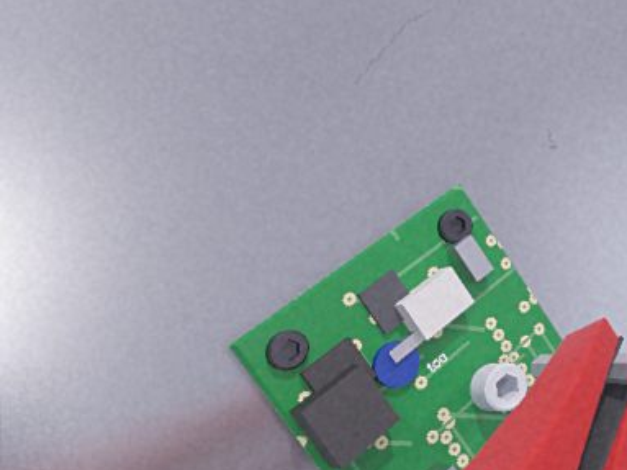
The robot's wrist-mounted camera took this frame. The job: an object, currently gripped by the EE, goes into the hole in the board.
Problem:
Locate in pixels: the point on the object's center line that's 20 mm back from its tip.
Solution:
(593, 368)
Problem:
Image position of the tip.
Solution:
(541, 367)
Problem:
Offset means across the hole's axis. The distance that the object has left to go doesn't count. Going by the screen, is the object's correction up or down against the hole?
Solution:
The correction is down on the screen.
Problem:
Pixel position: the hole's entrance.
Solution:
(507, 387)
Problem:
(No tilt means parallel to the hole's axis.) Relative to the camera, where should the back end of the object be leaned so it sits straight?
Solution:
Away from the camera
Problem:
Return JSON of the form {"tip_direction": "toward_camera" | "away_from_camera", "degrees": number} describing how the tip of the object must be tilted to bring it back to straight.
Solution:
{"tip_direction": "toward_camera", "degrees": 6}
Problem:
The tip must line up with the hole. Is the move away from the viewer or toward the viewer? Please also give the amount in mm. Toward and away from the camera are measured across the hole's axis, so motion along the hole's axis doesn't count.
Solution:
0.5 mm toward
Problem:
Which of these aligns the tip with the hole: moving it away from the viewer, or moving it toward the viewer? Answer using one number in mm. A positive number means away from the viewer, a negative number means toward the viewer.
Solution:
-0.5
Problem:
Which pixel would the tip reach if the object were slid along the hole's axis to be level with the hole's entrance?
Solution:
(511, 368)
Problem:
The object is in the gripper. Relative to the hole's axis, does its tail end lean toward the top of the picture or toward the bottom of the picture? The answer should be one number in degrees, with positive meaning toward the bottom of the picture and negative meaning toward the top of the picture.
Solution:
0
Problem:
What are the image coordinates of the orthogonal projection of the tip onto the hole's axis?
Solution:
(536, 387)
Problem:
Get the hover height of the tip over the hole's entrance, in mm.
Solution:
10.3
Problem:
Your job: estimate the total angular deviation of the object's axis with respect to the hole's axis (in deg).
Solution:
6
